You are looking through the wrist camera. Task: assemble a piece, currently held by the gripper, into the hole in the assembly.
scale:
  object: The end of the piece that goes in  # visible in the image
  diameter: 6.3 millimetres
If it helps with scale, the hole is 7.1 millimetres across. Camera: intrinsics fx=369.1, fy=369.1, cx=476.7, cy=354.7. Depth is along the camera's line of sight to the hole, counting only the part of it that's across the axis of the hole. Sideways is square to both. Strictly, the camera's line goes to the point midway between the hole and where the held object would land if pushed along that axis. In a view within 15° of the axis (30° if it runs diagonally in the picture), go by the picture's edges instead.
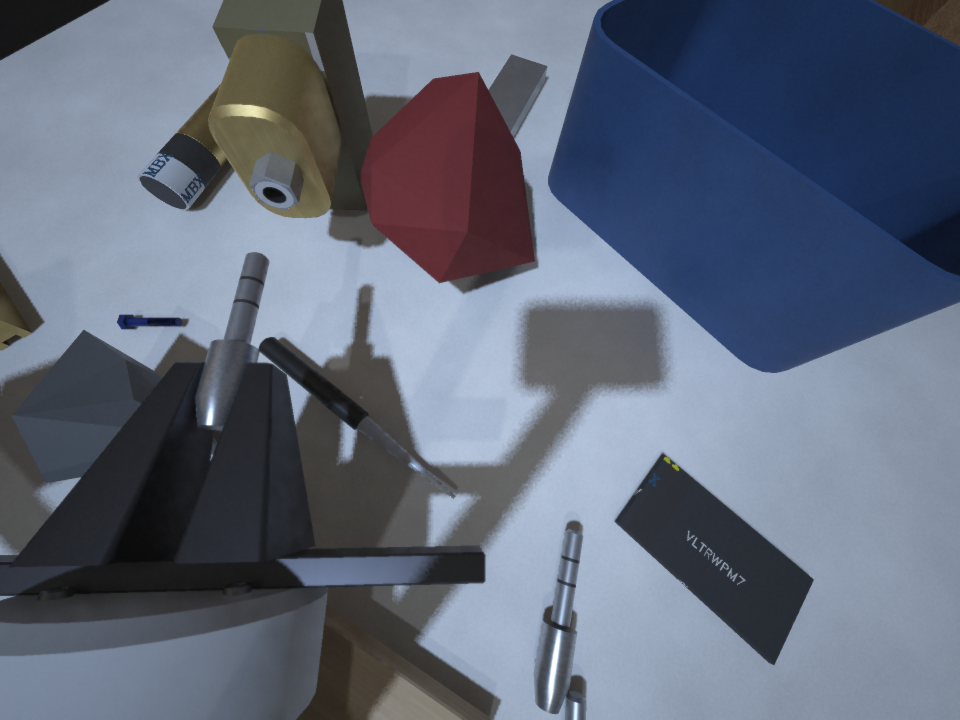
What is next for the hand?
It's lined up and straight, so push it straight in.
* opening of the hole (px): x=274, y=195
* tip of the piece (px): x=258, y=256
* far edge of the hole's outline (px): x=272, y=202
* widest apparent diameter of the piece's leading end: 17 px
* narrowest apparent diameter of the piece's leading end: 8 px
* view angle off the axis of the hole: 50 deg
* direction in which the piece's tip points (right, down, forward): [-0.01, -0.93, 0.37]
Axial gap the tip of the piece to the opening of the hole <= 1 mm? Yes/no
no
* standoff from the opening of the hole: 24.4 mm
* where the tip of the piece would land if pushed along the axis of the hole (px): x=273, y=194
